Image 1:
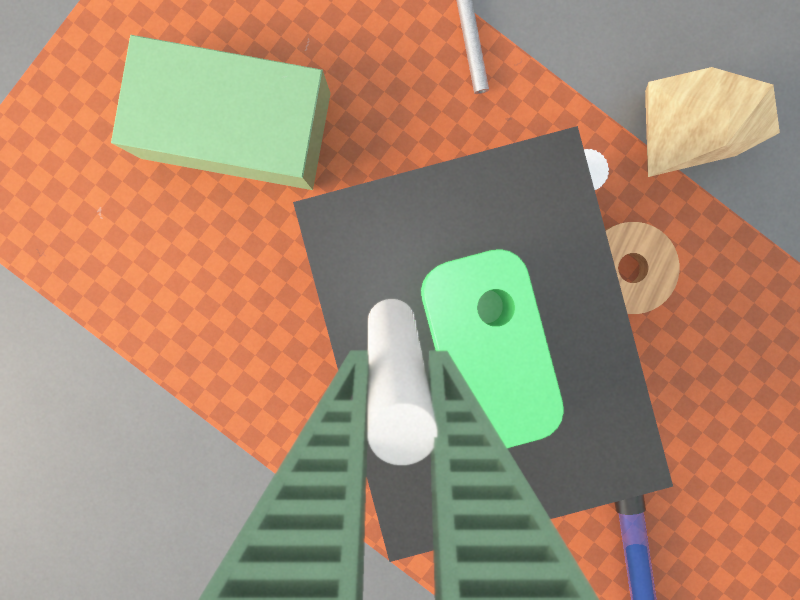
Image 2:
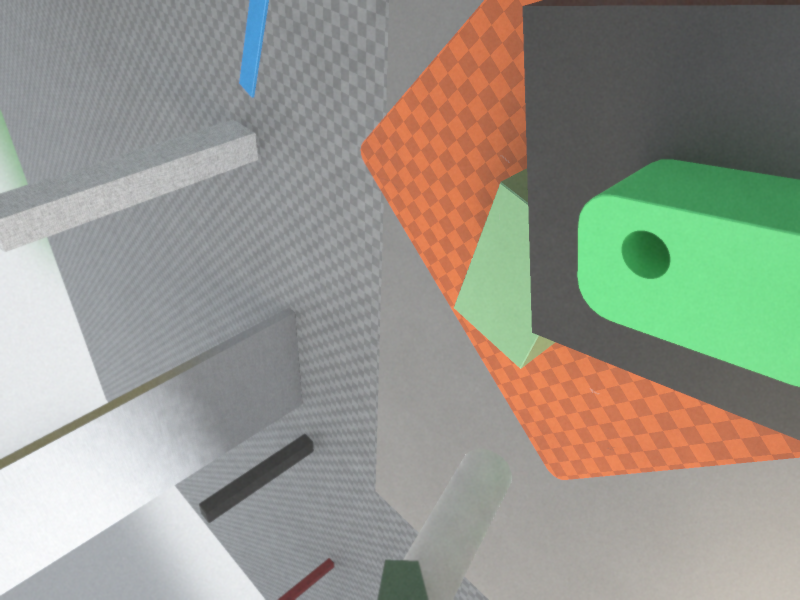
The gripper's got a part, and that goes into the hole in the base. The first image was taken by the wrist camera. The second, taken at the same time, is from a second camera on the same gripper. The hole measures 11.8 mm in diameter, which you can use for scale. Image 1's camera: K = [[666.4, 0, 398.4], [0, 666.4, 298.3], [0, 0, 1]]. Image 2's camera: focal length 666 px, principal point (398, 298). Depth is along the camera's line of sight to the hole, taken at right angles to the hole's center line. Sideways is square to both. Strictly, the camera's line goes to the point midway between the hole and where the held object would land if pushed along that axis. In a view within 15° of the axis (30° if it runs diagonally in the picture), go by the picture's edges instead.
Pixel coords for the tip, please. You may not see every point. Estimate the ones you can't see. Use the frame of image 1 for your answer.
(391, 319)

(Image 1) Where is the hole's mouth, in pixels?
(496, 307)

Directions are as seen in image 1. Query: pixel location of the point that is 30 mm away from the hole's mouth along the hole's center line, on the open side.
(512, 310)

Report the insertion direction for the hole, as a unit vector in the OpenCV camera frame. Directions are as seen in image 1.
[0.00, -0.01, 1.00]

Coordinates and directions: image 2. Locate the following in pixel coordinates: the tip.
(489, 466)

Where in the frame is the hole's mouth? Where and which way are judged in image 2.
(645, 254)

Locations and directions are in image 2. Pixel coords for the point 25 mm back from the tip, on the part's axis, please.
(438, 560)

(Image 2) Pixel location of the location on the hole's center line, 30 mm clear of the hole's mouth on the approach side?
(566, 313)

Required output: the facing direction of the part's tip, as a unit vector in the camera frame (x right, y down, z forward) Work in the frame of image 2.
[0.48, -0.52, 0.71]

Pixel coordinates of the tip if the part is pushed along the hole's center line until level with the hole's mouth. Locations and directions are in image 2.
(614, 359)

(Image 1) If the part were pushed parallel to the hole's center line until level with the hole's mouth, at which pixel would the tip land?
(393, 313)

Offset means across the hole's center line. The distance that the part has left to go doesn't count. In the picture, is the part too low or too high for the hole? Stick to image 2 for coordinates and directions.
It's too low in the picture.

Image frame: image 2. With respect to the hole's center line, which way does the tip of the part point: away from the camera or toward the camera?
away

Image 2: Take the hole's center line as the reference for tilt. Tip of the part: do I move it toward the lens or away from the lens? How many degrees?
Toward the lens, 9.6°

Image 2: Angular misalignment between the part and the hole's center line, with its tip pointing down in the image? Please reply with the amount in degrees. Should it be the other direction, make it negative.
-15.3

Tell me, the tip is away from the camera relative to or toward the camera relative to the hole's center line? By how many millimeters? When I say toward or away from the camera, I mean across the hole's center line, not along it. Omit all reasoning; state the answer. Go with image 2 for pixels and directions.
away, 28.7 mm

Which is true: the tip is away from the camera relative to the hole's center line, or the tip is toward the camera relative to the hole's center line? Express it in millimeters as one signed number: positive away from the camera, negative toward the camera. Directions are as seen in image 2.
28.7
